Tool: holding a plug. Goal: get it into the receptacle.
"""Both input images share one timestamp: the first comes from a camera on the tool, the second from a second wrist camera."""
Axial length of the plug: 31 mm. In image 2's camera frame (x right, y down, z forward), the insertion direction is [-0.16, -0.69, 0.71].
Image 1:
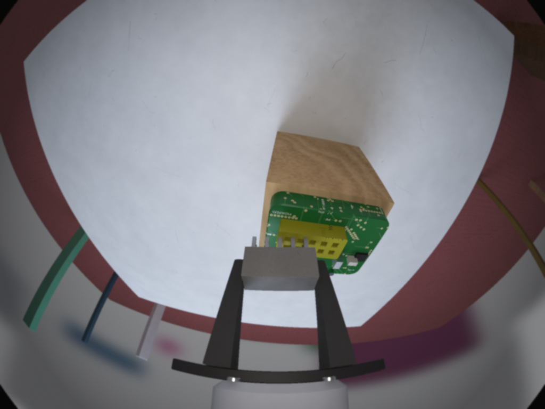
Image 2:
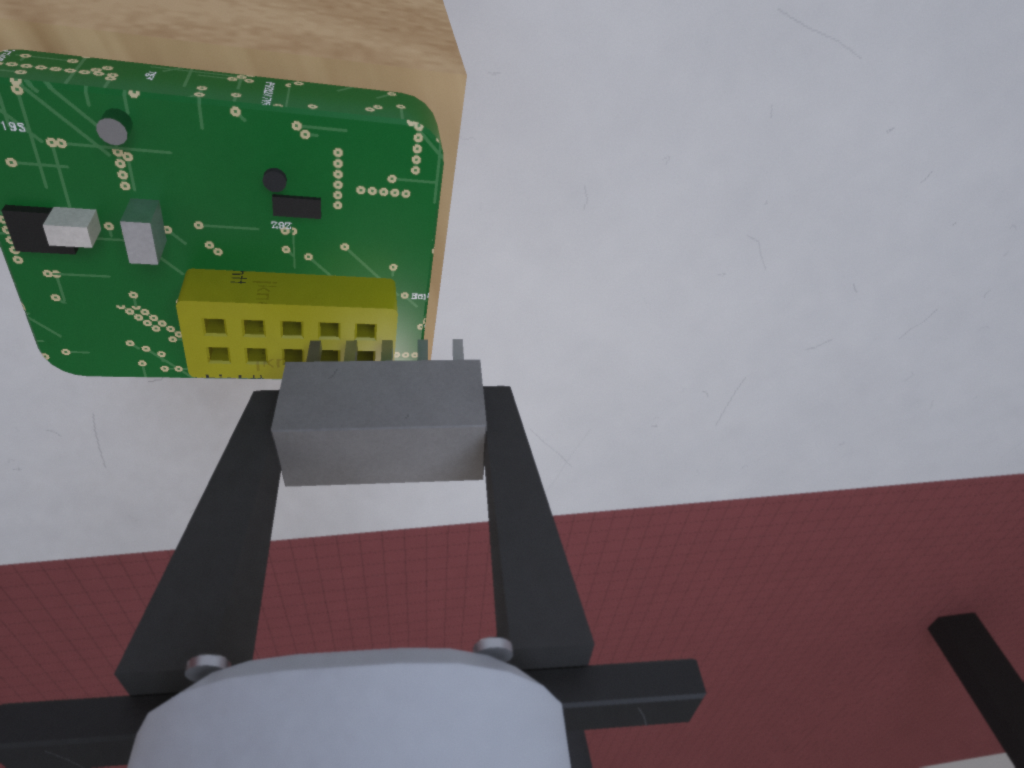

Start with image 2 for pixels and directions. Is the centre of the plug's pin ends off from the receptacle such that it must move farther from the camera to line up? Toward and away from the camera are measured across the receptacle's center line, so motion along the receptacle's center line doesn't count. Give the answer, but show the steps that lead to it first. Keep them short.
Image 2: leading end at [388, 357], receptacle at [292, 343]
Image 1: leading end at [279, 242], receptacle at [310, 246]
Let g be the gap along the axis, d the offset away from image 2's camera, and s the offset to the right in image 2
s ≈ 21.4 mm
In image 2 it looks 0.8 mm out along the axis: 0.65 g + 0.76 d - 0.08 s = 0.8
In image 1 it looks -4.0 mm out along the axis: 0.77 g - 0.61 d - 0.18 s = -4.0
Solving: g = 1.4 mm, d = 2.1 mm
So: no
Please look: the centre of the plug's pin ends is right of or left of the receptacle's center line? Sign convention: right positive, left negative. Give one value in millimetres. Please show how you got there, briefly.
Leading end at [388, 357], receptacle at [292, 343]
Gap along the axis ≈ 1.4 mm
Pushed straight in, it lands at [388, 353]
Its miss has a component of 95.8 px right
Scale that way ≈ 4.47 px/mm
Offset = 95.8 / 4.47 = 21.4 mm
So: 21.4
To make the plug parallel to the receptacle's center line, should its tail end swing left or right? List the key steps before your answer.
Leading end at [388, 357]
30 mm back along its center line: [383, 454]
If it were straight, that would be at [394, 454]
The difference has a component of 10.7 px left
At about 5.01 px/mm, that's 10.7 / 5.01 = 2.1 mm
Its tail end leans asin(2.1 / 30) = 4° that way, so its leading end points right
So: right
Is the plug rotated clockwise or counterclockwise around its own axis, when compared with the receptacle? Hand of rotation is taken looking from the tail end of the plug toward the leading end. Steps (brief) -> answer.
Across its leading end, its midline runs from [313, 358] to [462, 356]
Matched to the receptacle, that would run from [312, 351] to [461, 362]
So it's rolled about 6° counterclockwise
So: counterclockwise
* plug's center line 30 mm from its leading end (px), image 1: [279, 283]
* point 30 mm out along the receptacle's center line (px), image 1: [312, 286]
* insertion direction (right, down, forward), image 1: [0.09, -0.62, 0.78]
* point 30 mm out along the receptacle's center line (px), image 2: [283, 443]
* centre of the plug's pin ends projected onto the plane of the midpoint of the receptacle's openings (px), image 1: [279, 240]
